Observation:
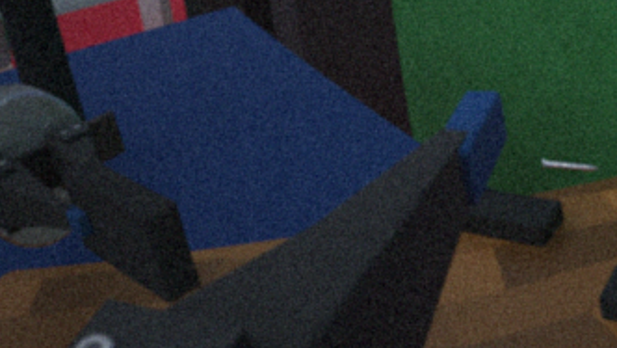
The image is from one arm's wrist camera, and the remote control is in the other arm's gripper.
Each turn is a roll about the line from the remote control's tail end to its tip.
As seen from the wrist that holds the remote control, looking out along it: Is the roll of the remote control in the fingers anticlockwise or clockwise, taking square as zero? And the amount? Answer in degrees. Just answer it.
Anticlockwise, 4°
